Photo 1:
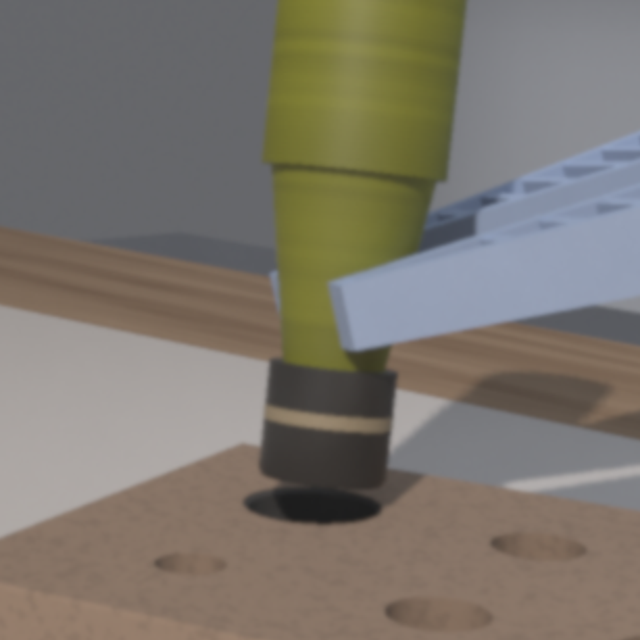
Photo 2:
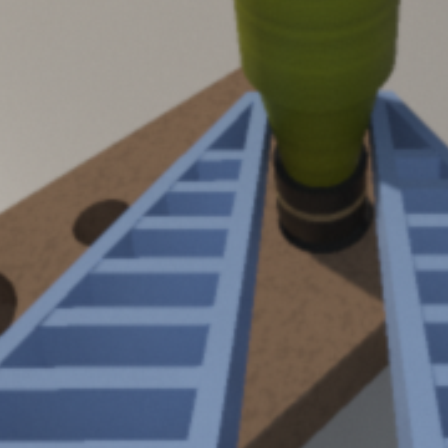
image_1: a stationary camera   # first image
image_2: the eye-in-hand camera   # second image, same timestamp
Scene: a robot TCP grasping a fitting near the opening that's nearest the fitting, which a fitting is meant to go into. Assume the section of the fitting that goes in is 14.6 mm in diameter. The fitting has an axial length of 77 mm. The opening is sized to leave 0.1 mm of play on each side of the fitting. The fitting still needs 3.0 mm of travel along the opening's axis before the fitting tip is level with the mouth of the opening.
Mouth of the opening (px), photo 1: (312, 505)
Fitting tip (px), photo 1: (321, 479)
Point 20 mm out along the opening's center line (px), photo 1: (321, 331)
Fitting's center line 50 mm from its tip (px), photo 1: (369, 29)
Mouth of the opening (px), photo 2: (325, 215)
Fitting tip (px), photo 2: (321, 206)
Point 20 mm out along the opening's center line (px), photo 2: (310, 127)
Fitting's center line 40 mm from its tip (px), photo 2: (317, 21)
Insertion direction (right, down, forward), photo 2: [0.11, 0.79, 0.60]
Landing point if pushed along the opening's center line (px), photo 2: (323, 219)
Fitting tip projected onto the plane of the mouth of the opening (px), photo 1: (320, 505)
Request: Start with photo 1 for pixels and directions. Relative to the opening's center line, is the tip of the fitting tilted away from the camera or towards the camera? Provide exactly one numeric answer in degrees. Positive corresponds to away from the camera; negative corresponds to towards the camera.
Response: -7
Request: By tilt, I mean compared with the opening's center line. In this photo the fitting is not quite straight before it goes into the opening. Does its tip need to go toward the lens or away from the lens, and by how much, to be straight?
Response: Away from the lens, 7°
